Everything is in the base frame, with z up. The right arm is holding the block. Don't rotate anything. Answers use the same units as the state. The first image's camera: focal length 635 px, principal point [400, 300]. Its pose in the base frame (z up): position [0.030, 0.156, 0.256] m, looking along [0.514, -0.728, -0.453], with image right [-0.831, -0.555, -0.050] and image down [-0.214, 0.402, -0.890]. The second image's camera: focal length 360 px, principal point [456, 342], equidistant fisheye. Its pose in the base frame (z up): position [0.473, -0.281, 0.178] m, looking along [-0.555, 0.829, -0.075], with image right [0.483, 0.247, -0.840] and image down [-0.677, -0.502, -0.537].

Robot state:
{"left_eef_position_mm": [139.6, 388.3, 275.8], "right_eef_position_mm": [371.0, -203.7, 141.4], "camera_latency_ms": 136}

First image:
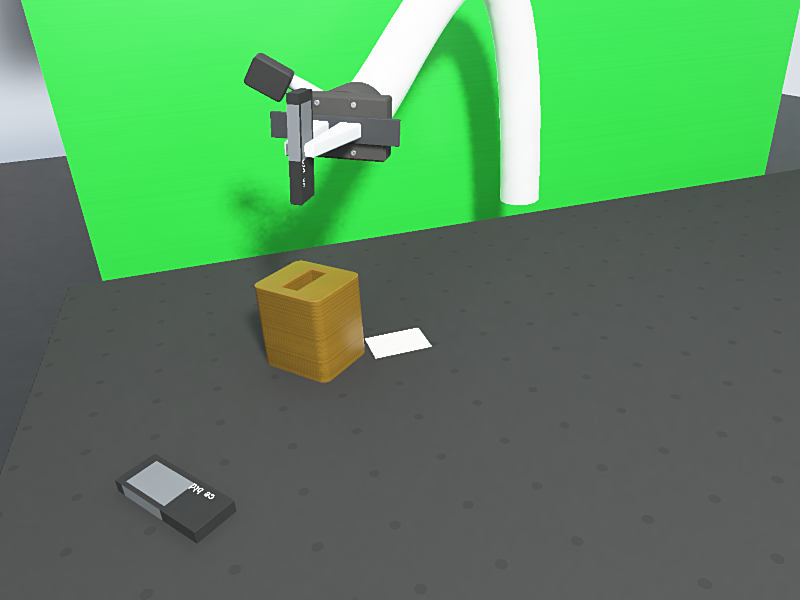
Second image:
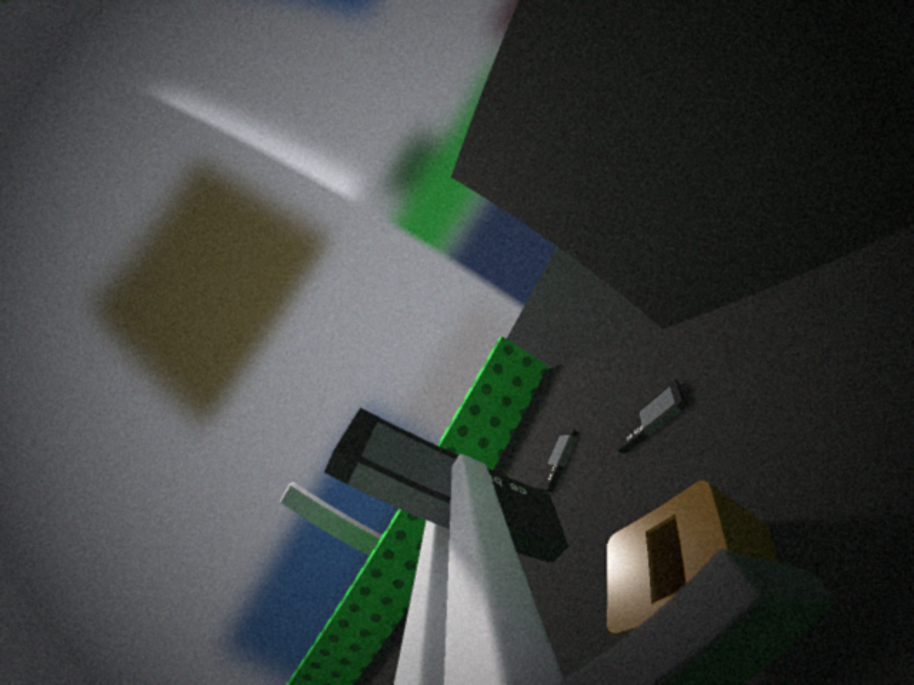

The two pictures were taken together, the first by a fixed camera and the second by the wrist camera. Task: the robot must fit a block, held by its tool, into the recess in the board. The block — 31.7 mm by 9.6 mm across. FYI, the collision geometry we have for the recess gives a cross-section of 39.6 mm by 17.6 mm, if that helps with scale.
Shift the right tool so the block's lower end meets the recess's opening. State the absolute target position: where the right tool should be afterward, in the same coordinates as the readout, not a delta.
[375.8, -198.6, 72.1]
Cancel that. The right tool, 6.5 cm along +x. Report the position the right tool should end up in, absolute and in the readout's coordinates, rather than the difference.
[436.0, -203.7, 141.4]
